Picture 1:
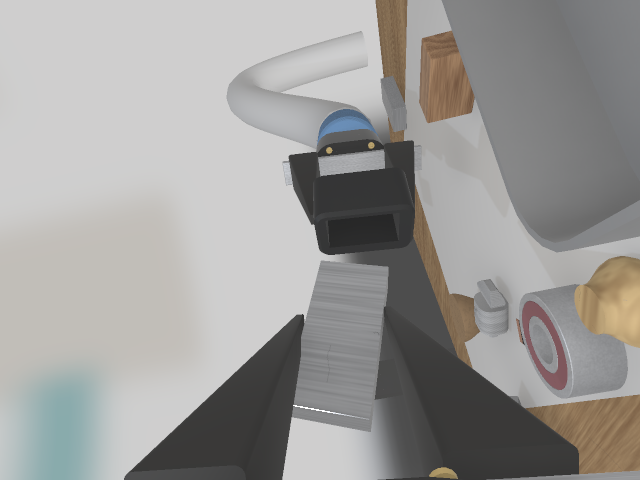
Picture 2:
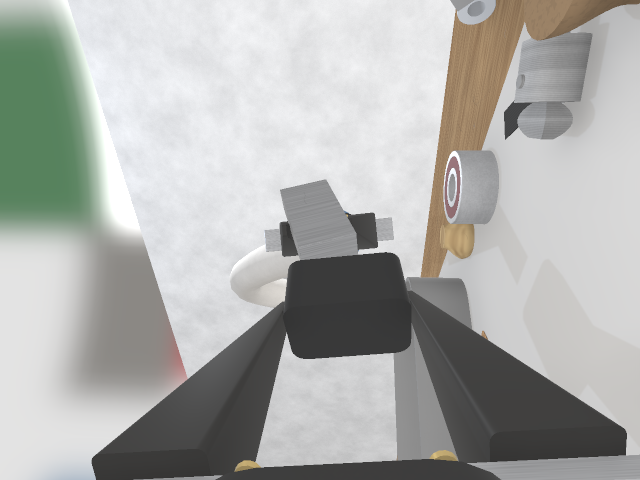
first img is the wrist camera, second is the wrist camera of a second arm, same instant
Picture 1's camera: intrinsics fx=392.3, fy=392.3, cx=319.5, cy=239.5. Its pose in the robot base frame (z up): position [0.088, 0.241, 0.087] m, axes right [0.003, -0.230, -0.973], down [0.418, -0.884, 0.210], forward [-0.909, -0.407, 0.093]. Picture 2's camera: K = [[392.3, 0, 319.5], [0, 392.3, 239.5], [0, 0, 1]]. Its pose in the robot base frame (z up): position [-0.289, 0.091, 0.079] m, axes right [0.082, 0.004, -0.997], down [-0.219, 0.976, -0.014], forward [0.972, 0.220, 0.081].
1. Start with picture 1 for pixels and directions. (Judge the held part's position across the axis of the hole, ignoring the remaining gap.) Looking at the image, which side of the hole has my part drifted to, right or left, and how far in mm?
Left, 6.8 mm
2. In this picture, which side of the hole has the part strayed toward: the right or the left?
It has strayed toward the left.
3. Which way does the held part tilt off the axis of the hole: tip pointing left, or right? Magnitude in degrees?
right, 13.8°
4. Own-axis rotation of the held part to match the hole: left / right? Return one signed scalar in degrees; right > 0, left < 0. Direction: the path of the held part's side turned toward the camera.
0.0
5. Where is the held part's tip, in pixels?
(354, 273)
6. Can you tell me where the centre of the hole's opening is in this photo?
(363, 231)
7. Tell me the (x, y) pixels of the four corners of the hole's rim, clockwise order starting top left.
(325, 220), (399, 212), (398, 240), (329, 247)
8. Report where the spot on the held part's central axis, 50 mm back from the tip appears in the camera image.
(336, 371)
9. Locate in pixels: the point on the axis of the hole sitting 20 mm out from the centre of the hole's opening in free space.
(367, 260)
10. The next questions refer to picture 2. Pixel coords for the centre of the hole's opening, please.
(343, 284)
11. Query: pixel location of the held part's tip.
(329, 252)
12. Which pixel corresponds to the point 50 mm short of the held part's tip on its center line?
(310, 207)
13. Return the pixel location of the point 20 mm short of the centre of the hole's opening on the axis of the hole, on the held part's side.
(342, 258)
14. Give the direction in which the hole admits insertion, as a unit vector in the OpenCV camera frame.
[-0.01, 0.60, -0.80]
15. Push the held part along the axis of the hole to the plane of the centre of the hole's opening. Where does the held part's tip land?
(330, 286)
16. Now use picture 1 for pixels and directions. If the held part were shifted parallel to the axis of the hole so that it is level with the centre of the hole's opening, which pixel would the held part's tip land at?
(350, 232)
